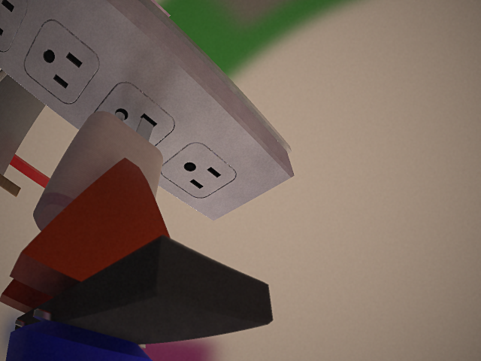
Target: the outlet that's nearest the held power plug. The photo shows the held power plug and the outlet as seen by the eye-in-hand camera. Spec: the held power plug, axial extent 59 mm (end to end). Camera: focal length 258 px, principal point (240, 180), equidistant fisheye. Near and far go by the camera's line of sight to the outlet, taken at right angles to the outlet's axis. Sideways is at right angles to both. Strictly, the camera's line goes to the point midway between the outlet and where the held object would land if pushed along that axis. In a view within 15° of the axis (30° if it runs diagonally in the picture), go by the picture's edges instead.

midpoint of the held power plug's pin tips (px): (130, 123)
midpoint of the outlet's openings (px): (131, 122)
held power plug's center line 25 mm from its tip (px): (113, 161)
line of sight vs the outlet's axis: 36.6°
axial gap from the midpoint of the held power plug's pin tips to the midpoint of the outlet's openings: 0.14 cm
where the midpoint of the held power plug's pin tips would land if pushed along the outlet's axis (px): (131, 122)
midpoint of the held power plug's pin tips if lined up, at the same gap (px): (130, 123)
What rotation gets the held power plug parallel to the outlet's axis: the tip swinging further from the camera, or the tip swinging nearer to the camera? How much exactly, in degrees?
0.0°
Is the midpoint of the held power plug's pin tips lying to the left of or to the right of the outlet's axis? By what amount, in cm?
left, 0.03 cm
